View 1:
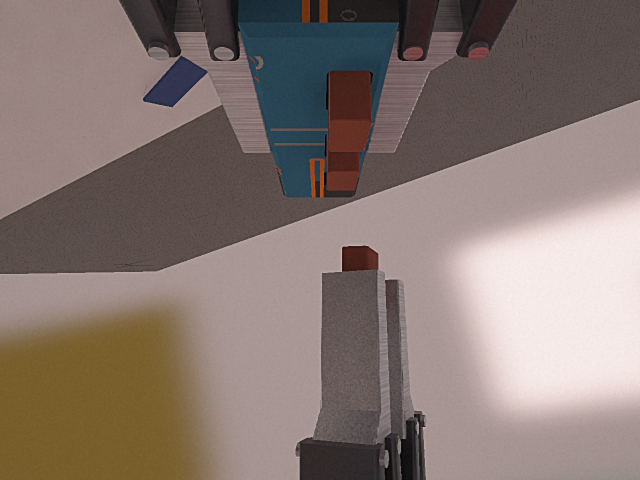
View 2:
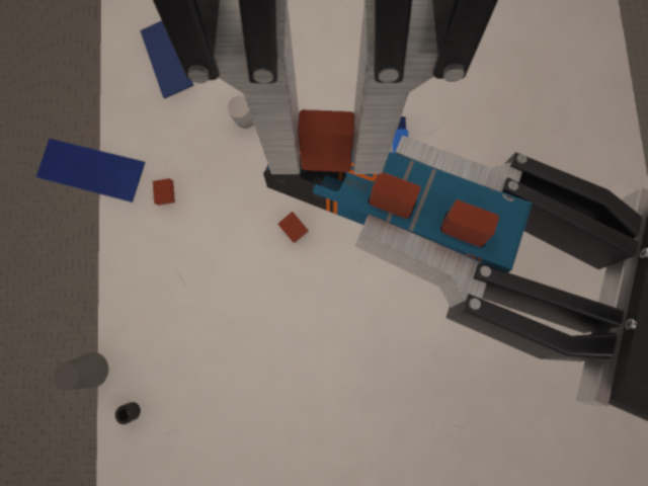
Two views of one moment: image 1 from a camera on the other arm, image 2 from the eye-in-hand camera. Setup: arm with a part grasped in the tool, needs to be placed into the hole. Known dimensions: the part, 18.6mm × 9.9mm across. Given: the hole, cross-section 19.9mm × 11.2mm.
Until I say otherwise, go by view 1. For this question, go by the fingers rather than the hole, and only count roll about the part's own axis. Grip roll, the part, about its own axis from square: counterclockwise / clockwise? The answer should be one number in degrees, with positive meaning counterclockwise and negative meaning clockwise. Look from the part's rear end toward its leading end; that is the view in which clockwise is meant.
-4

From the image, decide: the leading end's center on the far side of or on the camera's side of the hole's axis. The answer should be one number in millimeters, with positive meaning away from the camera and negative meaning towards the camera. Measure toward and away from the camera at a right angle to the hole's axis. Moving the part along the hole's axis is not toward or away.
-5.1

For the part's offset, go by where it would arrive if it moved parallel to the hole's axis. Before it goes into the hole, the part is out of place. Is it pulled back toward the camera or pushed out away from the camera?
Pulled back

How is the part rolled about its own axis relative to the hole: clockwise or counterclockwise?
Counterclockwise
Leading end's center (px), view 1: (360, 250)
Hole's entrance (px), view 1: (337, 179)
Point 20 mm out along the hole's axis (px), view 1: (338, 227)
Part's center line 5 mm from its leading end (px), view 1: (360, 263)
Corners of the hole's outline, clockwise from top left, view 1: (324, 171), (353, 171), (349, 187), (323, 187)
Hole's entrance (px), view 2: (322, 174)
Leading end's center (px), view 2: (326, 160)
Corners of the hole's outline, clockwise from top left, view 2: (307, 157), (348, 172), (338, 192), (297, 177)
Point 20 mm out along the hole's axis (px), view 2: (322, 151)
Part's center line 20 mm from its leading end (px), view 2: (326, 128)
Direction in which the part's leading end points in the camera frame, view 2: [0.02, 0.37, 0.93]
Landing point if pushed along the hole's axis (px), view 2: (327, 194)
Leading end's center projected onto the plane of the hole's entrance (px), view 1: (359, 175)
